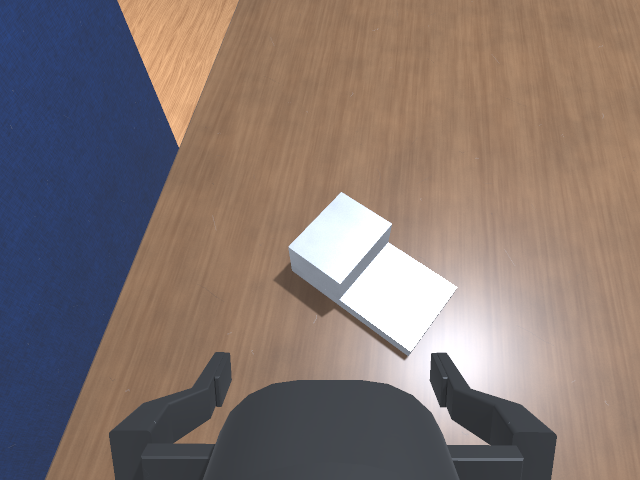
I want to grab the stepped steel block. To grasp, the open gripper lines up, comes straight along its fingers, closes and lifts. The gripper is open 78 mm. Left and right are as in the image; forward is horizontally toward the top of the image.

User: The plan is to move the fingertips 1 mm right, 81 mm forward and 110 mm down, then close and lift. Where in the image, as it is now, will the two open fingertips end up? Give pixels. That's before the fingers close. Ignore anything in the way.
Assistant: [273, 291] and [386, 291]

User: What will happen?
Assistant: A finger hits the stepped steel block on the way in.

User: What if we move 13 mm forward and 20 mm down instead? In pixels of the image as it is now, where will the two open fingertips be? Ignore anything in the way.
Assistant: [242, 350] and [418, 350]

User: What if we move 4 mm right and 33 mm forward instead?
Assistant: [249, 288] and [430, 288]
